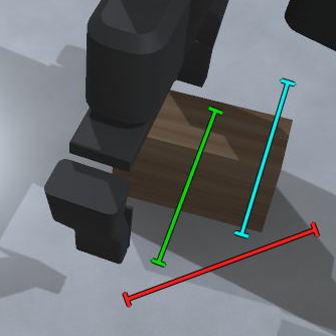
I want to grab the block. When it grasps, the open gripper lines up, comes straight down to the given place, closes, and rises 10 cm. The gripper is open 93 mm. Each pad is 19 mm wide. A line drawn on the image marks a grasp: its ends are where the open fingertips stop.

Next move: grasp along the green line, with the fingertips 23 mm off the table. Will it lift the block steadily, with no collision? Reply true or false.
true
